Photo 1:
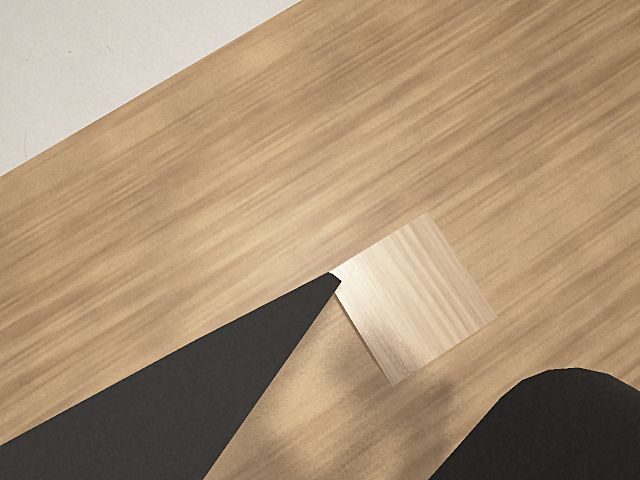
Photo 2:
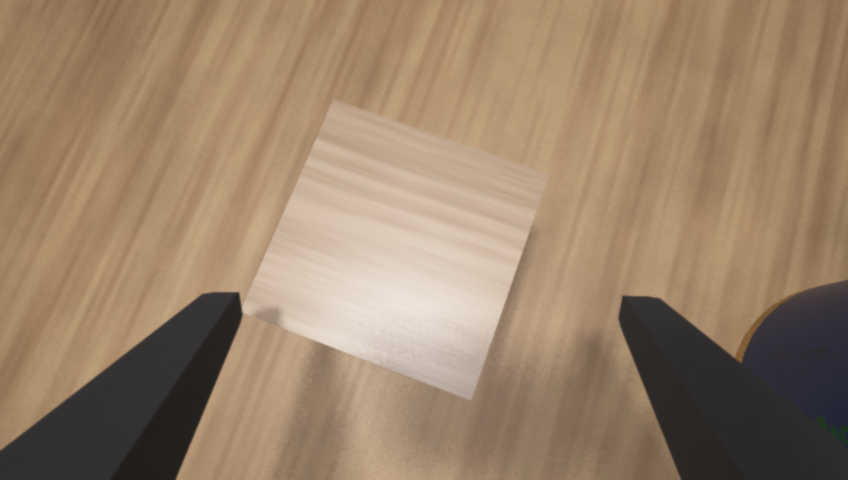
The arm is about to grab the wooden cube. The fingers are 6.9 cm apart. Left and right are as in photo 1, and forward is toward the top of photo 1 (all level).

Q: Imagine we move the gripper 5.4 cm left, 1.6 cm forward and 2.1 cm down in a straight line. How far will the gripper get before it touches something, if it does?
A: All the way
